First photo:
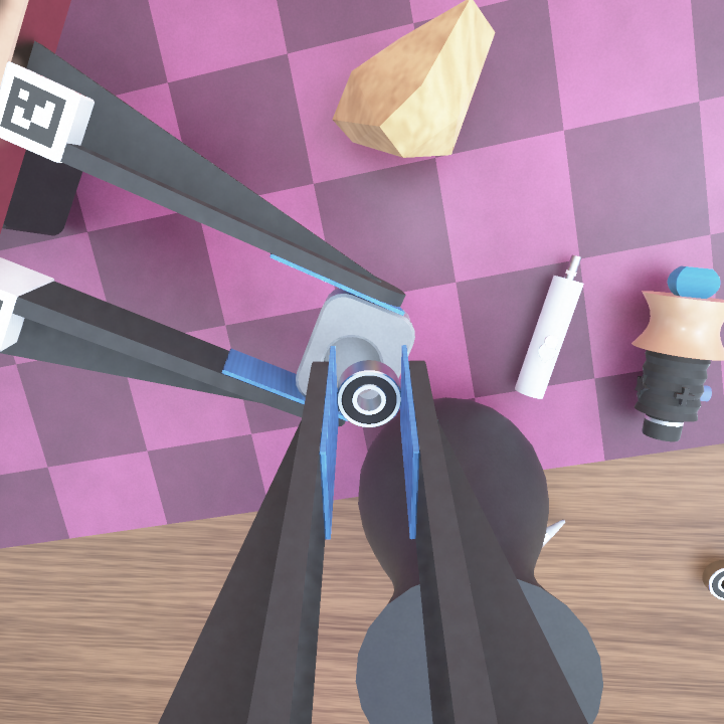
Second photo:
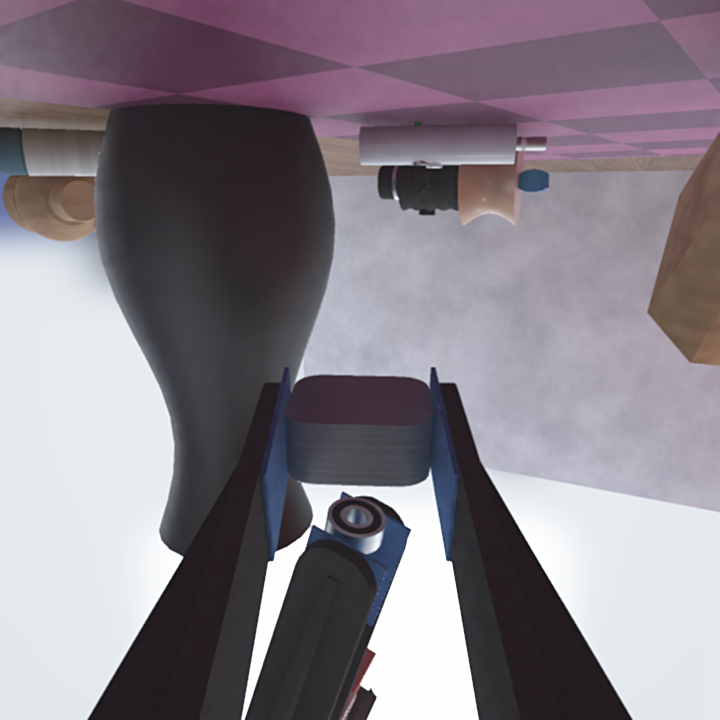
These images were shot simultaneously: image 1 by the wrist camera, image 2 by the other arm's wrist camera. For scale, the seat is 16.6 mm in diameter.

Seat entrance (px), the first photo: (352, 365)
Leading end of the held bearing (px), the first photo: (368, 388)
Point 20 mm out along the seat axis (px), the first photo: (350, 385)
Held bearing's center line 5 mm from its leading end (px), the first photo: (369, 397)
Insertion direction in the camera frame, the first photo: [0.01, -0.25, 0.97]
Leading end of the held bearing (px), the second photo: (356, 516)
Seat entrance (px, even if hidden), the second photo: (351, 456)
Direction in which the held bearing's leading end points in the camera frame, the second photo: [0.17, -0.89, -0.43]
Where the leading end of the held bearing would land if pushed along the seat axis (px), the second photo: (357, 447)
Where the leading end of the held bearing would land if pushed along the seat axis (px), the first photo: (368, 367)
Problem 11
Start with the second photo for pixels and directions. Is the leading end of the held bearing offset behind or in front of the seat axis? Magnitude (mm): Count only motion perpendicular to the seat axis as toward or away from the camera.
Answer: 4.6 mm behind
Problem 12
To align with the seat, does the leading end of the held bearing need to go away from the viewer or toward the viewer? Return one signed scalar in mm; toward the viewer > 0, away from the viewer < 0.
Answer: 4.6
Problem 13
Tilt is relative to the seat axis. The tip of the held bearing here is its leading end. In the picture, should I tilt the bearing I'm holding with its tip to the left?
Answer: Yes
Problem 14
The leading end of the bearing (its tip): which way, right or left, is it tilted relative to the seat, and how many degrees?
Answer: Right, 9.2°
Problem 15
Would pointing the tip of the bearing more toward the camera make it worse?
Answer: Yes
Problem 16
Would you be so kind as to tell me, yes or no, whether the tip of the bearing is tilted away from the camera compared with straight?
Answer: No
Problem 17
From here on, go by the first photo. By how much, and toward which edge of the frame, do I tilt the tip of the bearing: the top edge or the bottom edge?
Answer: 10.6° toward the bottom edge
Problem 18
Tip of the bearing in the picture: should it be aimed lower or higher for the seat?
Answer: lower
